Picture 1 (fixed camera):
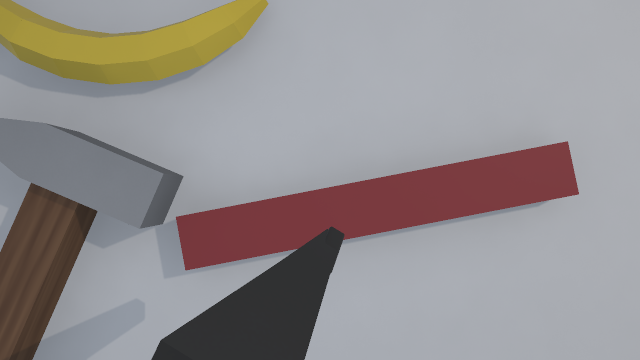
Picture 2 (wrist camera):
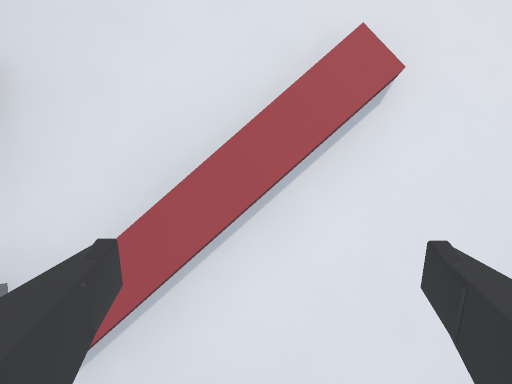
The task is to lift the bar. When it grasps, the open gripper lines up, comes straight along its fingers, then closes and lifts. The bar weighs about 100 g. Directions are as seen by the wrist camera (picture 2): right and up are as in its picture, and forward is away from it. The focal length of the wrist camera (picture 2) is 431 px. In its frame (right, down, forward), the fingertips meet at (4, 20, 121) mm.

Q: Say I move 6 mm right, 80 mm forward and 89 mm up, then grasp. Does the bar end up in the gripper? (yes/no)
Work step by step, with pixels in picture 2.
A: Open fingertips: (187, 44) and (369, 43)
Their height above the table: 25 mm
Way in: clear.
Between the pads: nothing. They close 7 mm short of it.
Answer: no

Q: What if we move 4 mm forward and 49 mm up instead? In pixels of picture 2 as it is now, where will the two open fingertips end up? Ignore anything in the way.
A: (125, 91) and (417, 92)

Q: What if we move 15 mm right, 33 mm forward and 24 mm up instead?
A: (191, 179) and (430, 180)

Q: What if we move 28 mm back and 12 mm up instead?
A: (80, 226) and (473, 228)

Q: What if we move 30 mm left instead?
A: (16, 262) and (317, 264)

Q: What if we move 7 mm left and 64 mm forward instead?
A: (150, 238) and (348, 239)

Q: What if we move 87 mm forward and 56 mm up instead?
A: (177, 117) and (352, 118)
